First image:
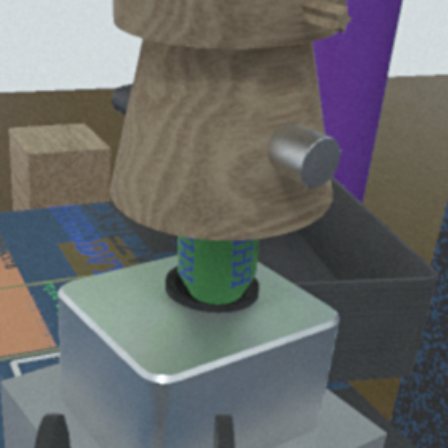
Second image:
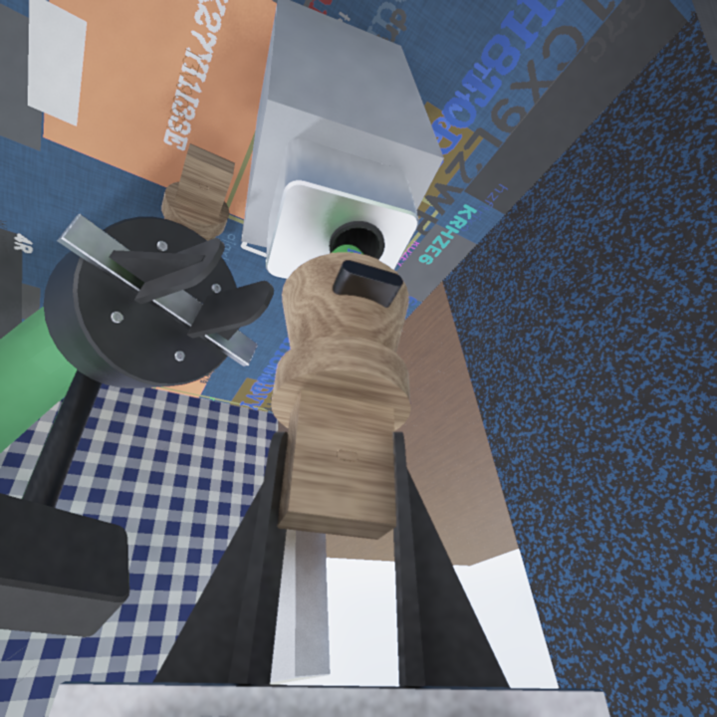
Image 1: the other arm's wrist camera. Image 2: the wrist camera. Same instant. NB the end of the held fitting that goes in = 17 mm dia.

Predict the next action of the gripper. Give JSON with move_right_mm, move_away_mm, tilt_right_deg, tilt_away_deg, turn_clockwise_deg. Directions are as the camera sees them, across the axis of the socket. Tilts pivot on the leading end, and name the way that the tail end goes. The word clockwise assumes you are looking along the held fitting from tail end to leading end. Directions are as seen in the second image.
{"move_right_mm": 4.1, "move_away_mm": -3.1, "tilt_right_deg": 5, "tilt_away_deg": 1, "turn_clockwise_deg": 0}
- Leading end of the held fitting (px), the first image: (216, 289)
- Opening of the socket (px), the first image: (212, 281)
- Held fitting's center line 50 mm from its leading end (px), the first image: (225, 59)
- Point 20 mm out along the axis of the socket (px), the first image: (220, 199)
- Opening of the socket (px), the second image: (357, 247)
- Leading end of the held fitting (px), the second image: (347, 257)
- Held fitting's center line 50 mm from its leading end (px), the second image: (343, 360)
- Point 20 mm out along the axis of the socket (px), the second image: (361, 284)
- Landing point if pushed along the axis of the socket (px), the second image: (347, 255)
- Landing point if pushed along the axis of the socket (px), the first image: (215, 292)
